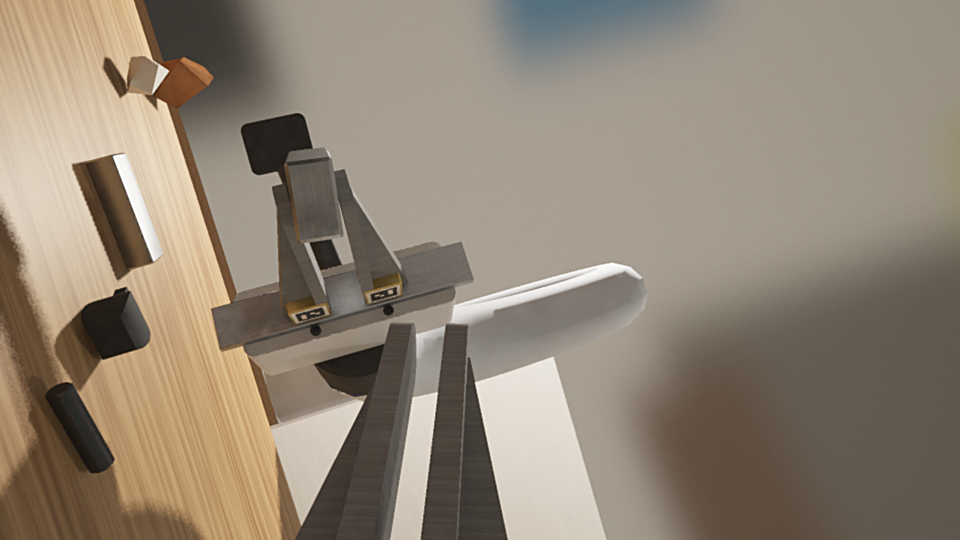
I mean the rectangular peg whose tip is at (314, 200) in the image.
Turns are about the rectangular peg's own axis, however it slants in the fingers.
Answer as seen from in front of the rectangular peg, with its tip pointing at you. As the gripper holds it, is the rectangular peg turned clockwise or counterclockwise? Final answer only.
clockwise
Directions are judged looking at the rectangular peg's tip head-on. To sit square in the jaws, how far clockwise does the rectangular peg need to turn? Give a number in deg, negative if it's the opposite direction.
-6
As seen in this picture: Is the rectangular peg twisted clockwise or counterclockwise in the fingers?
clockwise
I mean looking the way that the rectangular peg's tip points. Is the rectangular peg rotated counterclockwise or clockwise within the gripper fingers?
counterclockwise
